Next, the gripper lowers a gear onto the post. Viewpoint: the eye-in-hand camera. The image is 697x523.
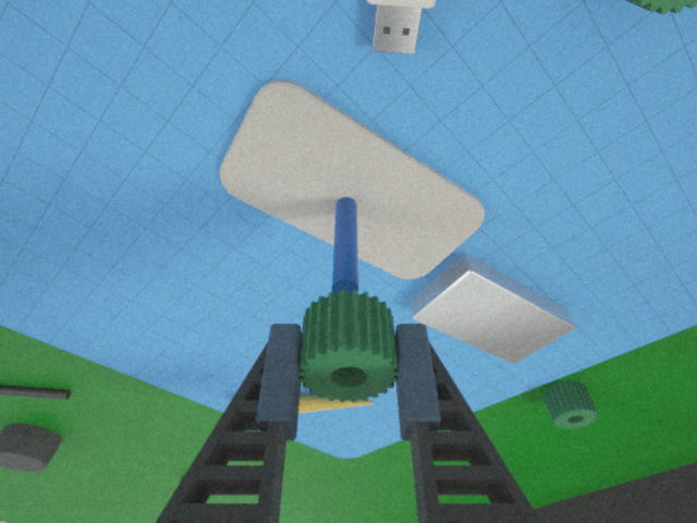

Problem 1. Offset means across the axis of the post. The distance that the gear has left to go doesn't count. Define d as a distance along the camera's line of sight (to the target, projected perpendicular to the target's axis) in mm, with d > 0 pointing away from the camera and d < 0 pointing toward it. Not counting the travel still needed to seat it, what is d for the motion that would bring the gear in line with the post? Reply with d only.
-2

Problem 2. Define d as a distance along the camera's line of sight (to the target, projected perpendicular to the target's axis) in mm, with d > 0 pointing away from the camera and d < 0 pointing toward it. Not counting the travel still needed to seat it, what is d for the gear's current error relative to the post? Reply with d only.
2
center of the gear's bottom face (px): [348, 320]
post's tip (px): [345, 289]
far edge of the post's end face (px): [345, 298]
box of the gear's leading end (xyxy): [308, 292, 388, 344]
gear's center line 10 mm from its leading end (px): [348, 349]
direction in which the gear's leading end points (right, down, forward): [-0.01, -0.68, 0.74]
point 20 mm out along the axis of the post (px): [344, 343]
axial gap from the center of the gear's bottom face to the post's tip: 11 mm
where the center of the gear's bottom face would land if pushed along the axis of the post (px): [348, 292]
